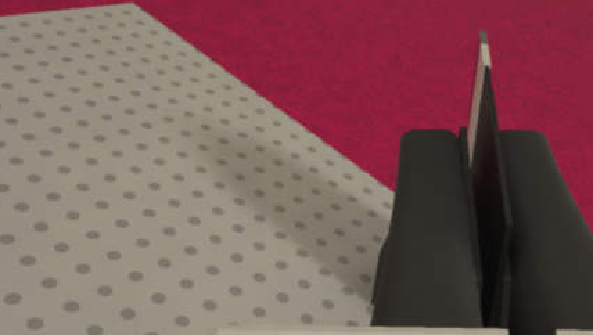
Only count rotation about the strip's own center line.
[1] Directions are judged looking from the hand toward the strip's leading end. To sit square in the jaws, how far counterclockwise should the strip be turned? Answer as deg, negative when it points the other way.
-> 4.4

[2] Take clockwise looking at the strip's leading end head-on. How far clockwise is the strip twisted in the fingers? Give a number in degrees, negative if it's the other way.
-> -4.4
